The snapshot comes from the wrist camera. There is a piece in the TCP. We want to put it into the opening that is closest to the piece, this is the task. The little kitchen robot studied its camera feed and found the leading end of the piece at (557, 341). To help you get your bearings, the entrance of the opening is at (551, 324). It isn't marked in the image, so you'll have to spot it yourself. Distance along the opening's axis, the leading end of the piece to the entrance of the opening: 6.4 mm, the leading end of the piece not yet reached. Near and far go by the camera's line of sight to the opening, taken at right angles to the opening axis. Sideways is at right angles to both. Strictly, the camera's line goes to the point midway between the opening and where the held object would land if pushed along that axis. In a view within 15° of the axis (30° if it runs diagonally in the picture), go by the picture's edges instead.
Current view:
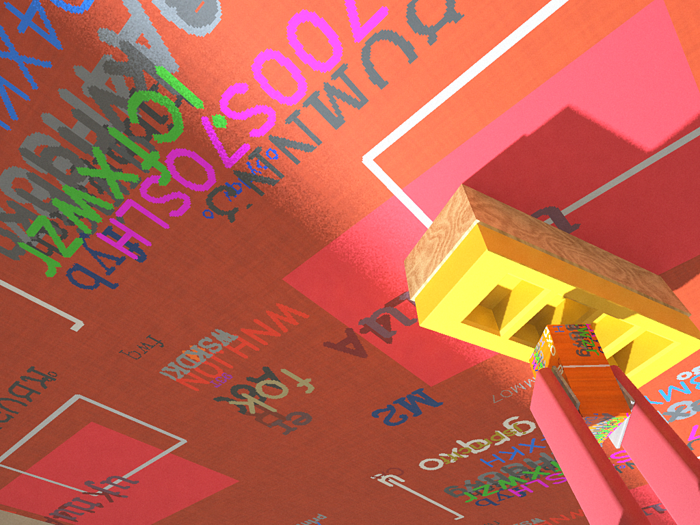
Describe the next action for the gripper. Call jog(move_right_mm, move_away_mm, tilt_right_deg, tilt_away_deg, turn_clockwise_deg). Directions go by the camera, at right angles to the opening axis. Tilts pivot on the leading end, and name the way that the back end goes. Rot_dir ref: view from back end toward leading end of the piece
jog(0.7, -1.8, 4, -5, 28)

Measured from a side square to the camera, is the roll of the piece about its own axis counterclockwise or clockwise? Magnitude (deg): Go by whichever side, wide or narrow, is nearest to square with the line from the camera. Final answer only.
clockwise, 28°

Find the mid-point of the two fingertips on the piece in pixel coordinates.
(572, 387)

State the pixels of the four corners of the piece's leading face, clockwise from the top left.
(547, 324), (587, 323), (566, 357), (530, 358)

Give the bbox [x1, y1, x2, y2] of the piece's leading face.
[530, 323, 587, 358]

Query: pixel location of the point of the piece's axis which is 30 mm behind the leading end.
(588, 421)

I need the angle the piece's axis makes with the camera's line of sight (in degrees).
61°

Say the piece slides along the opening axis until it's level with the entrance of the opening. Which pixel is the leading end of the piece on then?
(551, 328)
